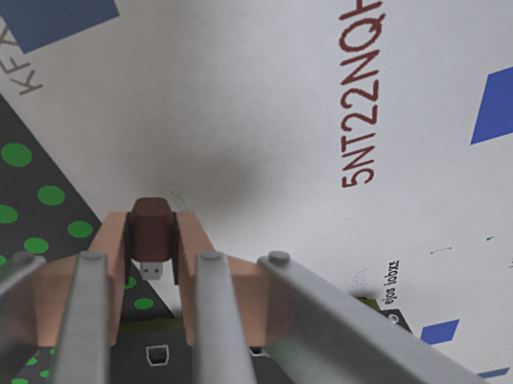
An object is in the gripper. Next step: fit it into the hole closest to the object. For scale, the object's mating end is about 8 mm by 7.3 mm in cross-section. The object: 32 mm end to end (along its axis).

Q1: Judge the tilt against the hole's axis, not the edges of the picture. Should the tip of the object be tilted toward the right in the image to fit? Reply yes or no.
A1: yes

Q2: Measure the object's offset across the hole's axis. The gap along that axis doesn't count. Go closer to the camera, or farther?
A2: Closer.

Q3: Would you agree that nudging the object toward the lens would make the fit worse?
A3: No
